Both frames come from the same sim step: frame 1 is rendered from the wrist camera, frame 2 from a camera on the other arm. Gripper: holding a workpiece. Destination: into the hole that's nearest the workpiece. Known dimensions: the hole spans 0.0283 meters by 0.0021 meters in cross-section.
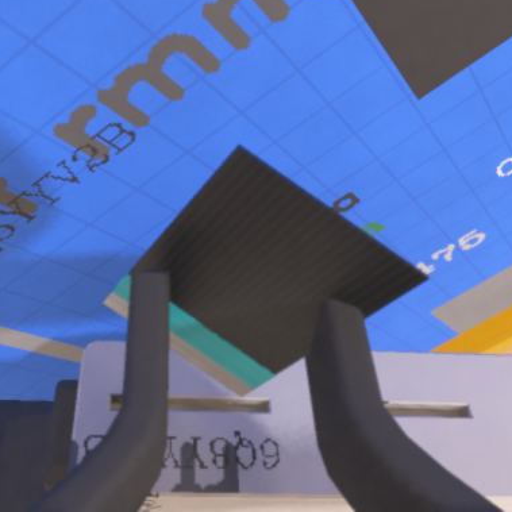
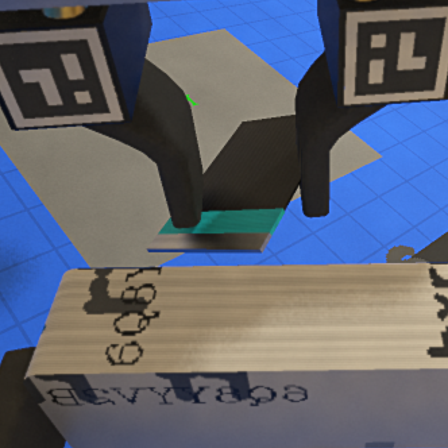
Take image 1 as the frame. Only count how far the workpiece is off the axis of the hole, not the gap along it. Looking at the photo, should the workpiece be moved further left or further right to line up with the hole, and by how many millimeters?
Further right, 5.2 mm
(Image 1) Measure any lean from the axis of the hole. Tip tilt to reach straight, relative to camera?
6° away from the camera.
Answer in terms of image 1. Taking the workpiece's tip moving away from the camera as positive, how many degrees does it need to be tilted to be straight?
6°
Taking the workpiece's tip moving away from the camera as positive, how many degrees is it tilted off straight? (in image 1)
-6°
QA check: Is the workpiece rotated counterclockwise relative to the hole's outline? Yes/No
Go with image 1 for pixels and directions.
No
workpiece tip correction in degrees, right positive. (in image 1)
20
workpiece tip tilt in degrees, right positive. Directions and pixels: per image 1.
-20
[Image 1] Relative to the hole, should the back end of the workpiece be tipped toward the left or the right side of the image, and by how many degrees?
Toward the left side, 20 degrees
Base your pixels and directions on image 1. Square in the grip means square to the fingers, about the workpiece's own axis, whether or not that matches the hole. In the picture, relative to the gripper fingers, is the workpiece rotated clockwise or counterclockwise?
It's rotated clockwise.
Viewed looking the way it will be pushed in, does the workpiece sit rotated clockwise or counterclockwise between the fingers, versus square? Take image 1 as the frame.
clockwise
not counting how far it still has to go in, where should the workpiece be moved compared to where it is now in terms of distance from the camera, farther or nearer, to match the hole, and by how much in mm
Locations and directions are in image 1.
nearer, 2.1 mm
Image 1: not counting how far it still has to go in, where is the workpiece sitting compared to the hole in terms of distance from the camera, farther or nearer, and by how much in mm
farther, 2.1 mm
